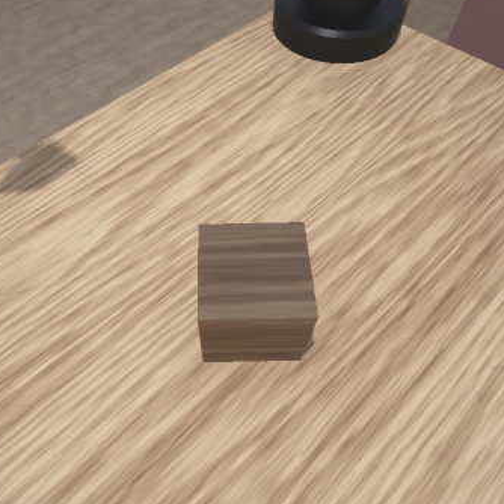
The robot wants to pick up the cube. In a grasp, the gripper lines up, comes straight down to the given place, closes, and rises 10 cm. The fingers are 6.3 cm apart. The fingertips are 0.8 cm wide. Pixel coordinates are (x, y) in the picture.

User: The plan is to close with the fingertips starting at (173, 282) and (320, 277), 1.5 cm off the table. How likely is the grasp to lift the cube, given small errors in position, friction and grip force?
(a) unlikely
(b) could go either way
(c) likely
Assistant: c
